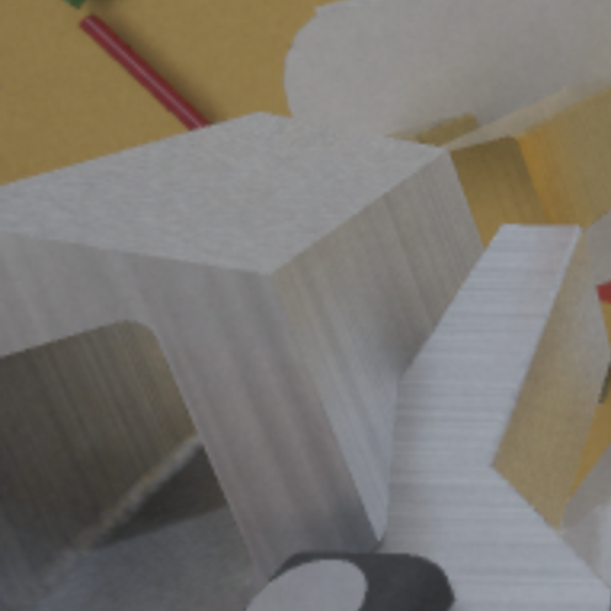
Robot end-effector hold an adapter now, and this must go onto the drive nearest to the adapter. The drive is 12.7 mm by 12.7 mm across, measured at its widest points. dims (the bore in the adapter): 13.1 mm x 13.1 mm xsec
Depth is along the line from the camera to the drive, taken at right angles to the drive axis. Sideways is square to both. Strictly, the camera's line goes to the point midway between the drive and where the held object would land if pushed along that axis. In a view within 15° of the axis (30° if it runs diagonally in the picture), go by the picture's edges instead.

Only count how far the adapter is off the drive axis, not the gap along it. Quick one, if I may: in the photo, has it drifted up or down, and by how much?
Up, 2.0 mm

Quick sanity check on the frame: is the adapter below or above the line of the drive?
Above

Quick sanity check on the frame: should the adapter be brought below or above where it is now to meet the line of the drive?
Below

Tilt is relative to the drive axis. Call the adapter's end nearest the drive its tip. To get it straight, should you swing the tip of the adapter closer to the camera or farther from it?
closer

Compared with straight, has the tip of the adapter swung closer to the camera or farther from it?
farther
